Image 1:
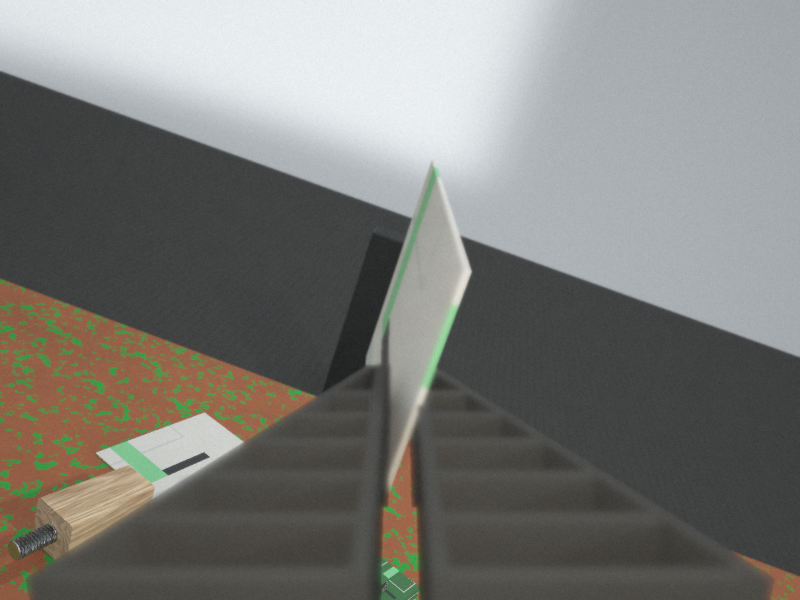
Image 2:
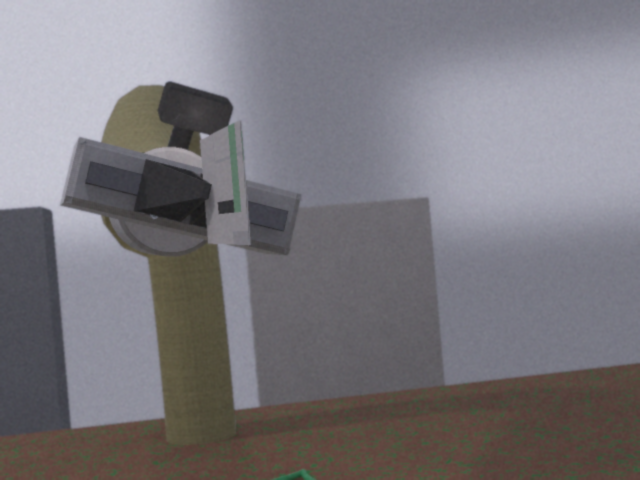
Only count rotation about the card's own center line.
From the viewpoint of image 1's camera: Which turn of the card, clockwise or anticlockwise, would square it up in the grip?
Anticlockwise

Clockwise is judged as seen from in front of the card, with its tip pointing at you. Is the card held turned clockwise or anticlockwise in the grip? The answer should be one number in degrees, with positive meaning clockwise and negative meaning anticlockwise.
-18

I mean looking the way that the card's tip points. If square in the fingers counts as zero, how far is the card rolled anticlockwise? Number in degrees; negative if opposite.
-18

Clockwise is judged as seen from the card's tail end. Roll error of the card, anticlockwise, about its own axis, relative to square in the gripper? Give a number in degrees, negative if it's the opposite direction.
-18
